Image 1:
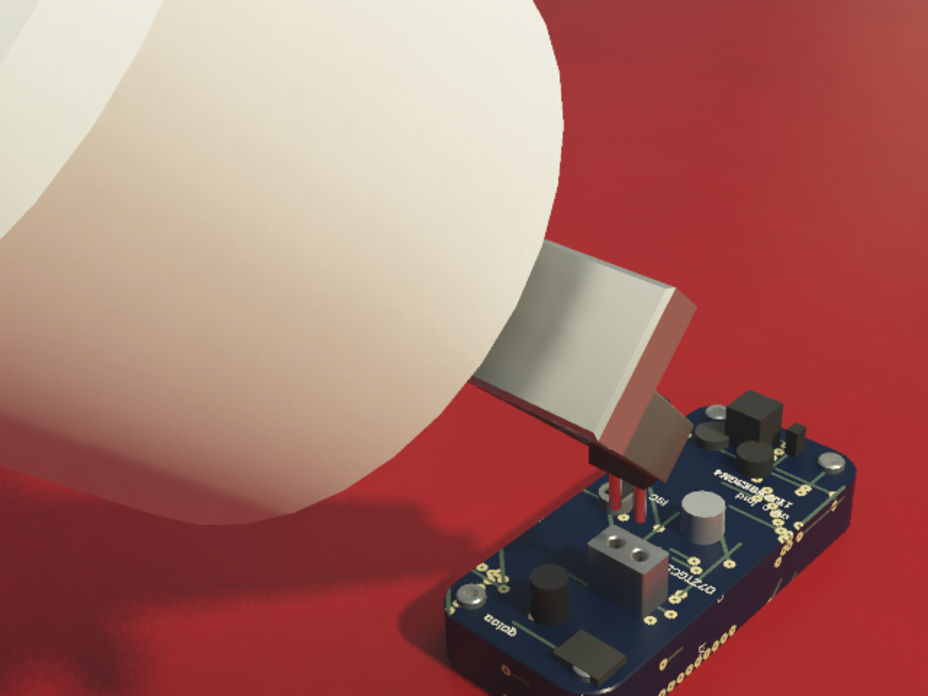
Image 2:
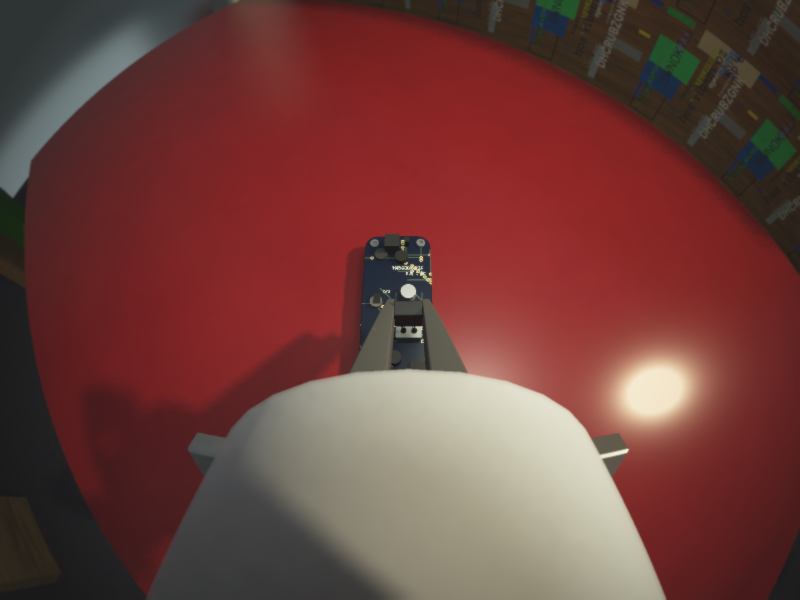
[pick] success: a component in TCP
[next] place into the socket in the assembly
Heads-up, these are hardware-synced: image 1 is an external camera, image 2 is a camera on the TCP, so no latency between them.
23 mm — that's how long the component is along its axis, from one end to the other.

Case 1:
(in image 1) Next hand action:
It's lined up and straight, so push it straight in.
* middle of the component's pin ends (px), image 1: (627, 512)
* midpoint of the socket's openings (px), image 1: (627, 548)
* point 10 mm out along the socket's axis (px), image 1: (628, 500)
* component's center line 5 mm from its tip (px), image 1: (627, 488)
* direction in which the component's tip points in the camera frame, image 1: [0.05, 0.86, 0.52]
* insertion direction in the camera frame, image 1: [0.05, 0.86, 0.52]
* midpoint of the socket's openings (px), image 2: (408, 330)
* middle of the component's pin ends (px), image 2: (408, 326)
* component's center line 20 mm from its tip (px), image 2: (408, 310)
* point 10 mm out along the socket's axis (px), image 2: (408, 323)
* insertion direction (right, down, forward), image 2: [0.02, 0.38, 0.93]
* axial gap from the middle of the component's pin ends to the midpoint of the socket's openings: 7.7 mm
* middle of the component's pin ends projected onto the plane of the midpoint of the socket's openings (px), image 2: (408, 331)
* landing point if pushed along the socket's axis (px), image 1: (626, 549)
